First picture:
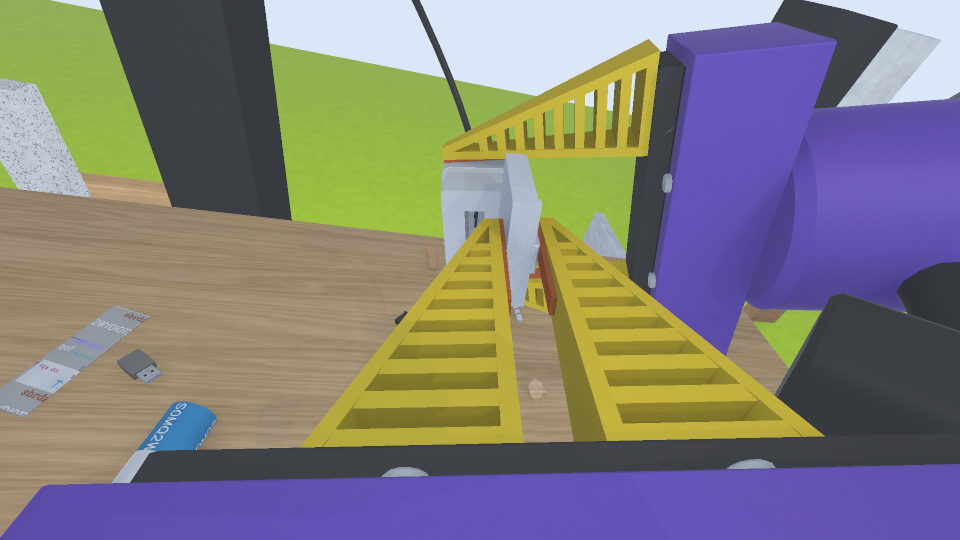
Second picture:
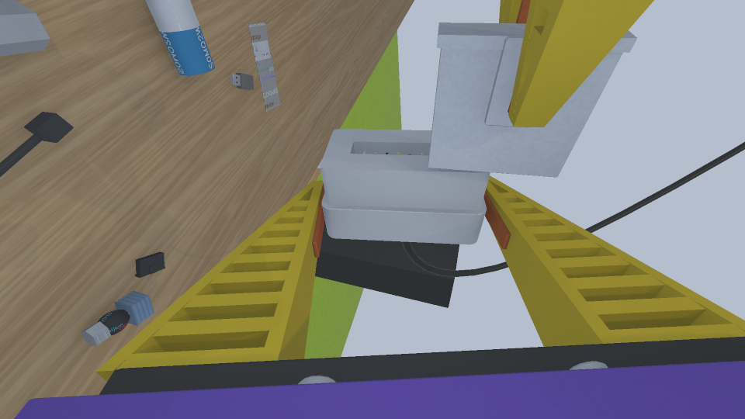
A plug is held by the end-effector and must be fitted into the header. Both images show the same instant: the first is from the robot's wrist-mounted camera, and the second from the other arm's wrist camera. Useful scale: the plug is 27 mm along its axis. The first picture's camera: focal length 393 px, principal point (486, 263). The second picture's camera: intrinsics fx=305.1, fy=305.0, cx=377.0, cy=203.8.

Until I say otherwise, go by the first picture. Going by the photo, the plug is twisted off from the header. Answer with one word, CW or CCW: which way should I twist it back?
CCW
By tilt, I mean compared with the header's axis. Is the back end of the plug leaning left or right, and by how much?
Right, 4°
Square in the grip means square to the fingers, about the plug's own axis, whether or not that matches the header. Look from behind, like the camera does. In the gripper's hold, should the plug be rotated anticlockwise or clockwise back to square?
It should be rotated anticlockwise by 4 degrees.
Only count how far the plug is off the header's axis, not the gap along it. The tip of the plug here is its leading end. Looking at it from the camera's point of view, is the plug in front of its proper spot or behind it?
front
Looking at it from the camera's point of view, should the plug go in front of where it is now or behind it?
behind
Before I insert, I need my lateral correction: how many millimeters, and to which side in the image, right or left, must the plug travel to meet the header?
9.2 mm, left
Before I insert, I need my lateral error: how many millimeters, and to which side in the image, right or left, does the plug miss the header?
9.2 mm, right
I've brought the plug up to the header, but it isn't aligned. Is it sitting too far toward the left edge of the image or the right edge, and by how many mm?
The right edge, 9.2 mm
